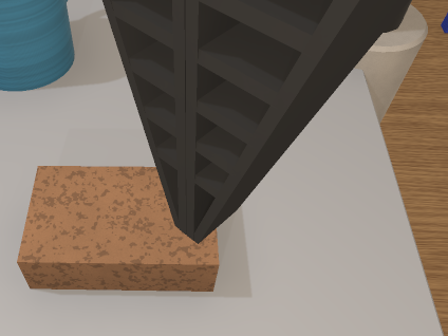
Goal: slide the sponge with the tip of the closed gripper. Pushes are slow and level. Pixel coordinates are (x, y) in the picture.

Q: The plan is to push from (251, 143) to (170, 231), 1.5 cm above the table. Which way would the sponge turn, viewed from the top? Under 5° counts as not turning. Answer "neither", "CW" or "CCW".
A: CW
